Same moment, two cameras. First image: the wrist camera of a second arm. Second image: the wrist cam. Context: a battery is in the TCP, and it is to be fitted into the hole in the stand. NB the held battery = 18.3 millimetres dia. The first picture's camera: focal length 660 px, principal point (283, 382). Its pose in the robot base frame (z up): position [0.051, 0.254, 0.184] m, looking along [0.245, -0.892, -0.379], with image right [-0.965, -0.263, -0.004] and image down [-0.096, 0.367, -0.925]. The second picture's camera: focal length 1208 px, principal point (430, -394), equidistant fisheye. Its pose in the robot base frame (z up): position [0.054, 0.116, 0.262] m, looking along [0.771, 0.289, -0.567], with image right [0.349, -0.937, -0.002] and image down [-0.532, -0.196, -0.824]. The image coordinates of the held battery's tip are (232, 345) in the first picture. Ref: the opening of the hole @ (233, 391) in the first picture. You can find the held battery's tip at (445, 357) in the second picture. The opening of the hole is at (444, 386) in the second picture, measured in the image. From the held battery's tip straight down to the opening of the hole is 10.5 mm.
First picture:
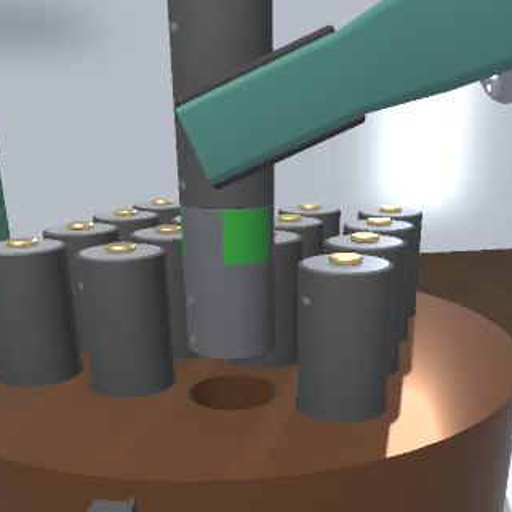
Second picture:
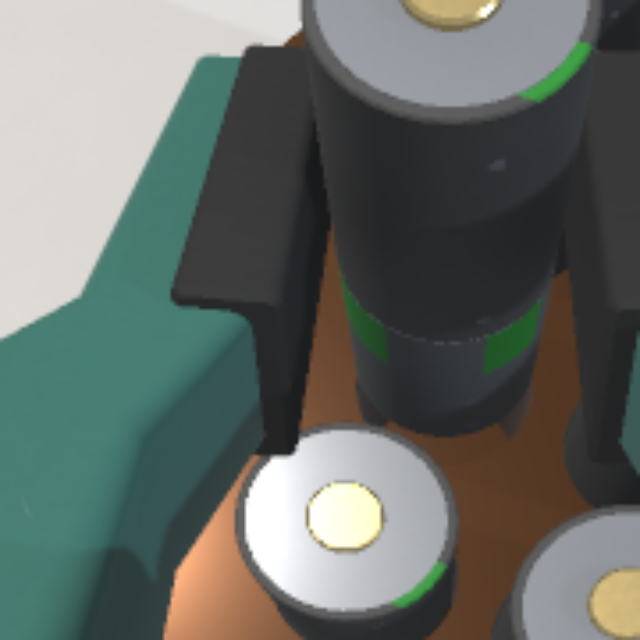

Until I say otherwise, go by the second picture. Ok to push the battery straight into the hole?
Yes. It's lined up and straight, so slide it straight in.
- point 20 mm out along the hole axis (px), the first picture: (229, 301)
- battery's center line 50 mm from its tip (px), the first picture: (223, 85)
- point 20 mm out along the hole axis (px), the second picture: (445, 324)
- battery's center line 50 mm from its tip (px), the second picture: (449, 118)
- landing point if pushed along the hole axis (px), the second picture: (444, 387)
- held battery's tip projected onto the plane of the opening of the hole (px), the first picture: (233, 391)
